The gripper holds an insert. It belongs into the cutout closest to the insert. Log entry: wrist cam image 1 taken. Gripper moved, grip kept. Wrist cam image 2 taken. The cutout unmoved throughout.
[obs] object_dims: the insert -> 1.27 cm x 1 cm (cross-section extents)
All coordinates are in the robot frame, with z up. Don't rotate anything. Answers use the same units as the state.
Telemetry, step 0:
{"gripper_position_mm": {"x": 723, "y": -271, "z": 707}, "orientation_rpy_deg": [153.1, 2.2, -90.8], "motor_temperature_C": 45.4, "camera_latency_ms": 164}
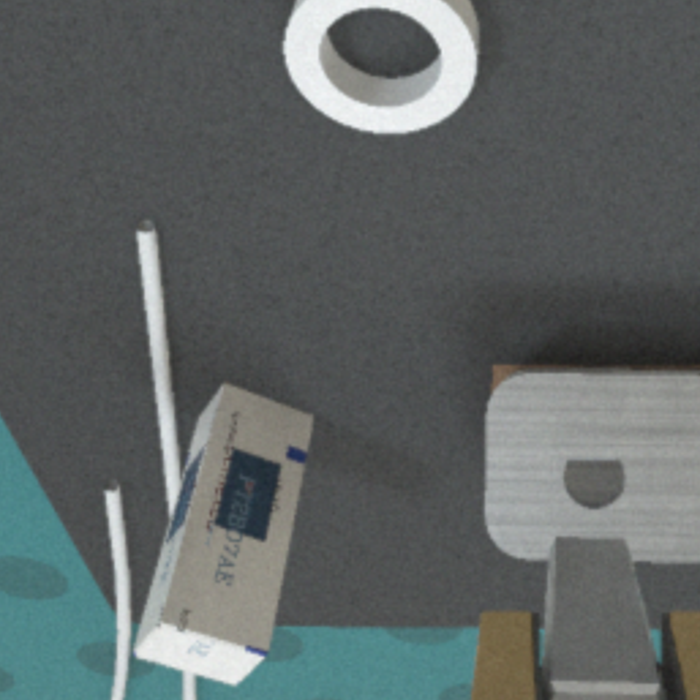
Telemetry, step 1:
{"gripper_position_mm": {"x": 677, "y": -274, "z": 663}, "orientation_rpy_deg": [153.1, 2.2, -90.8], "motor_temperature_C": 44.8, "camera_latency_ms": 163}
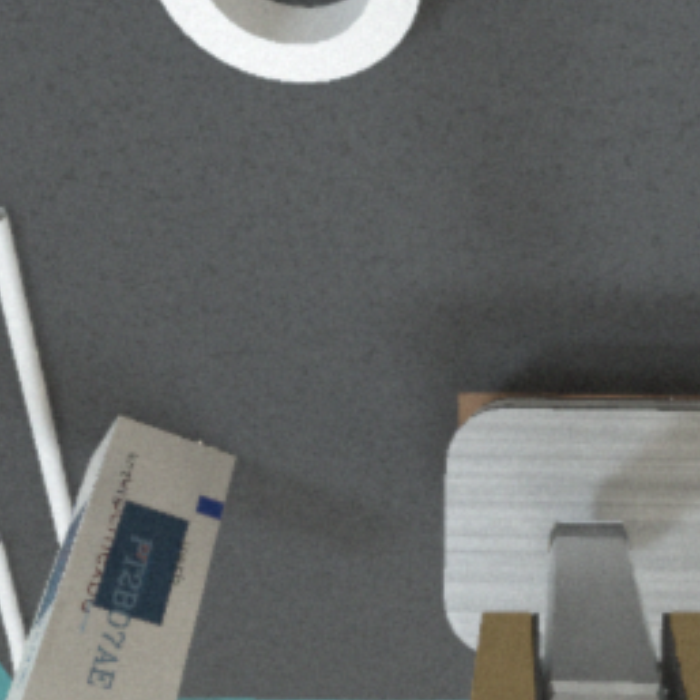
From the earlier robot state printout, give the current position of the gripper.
{"x": 677, "y": -274, "z": 663}
